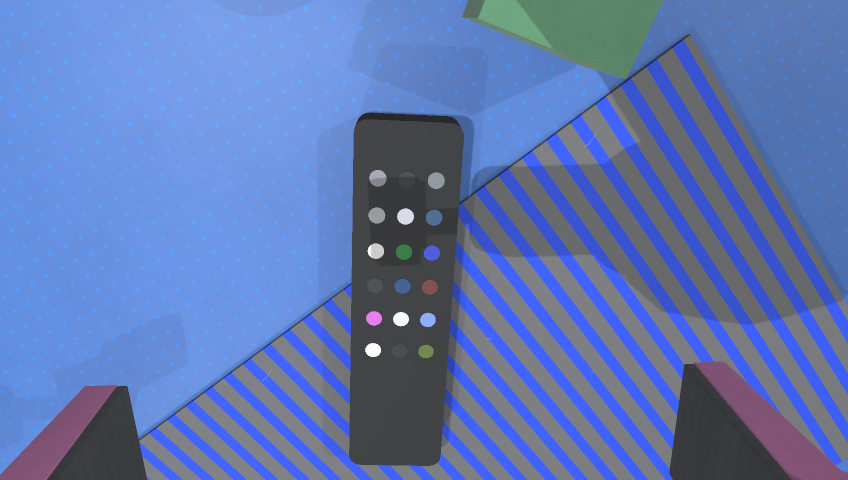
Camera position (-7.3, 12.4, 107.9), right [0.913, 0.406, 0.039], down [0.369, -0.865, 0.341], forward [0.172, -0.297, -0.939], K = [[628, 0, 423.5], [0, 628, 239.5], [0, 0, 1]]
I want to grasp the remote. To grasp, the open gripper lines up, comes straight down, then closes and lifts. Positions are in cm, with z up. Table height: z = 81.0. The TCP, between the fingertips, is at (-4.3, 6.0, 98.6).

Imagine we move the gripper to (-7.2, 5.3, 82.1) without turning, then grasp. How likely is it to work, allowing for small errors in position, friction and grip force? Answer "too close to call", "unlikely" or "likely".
unlikely

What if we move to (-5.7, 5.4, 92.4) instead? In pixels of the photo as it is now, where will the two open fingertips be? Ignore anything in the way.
(170, 294) and (523, 282)

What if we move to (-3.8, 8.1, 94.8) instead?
(251, 270) and (670, 256)

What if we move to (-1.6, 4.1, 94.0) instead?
(291, 418) and (652, 403)

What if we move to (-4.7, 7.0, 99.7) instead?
(106, 430) and (716, 405)

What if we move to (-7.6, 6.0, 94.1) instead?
(75, 273) and (480, 260)
